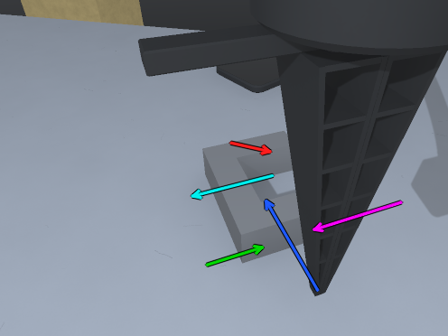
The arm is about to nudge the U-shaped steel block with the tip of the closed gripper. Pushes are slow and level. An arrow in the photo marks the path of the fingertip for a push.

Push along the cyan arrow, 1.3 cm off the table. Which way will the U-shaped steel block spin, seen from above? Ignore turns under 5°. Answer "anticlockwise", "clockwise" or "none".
anticlockwise
